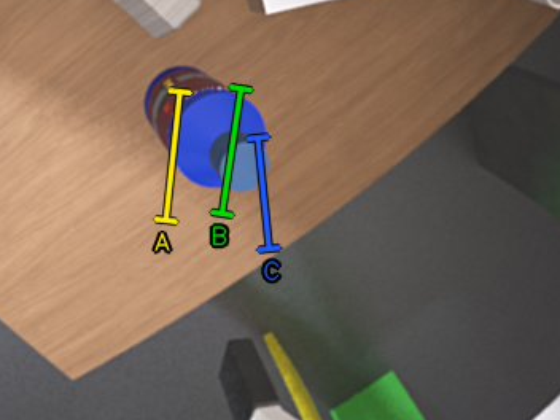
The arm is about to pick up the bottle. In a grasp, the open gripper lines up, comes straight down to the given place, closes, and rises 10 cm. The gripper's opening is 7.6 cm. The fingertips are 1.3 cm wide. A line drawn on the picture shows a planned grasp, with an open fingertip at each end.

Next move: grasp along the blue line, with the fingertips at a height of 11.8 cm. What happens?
A finger hits the bottle on the way in.
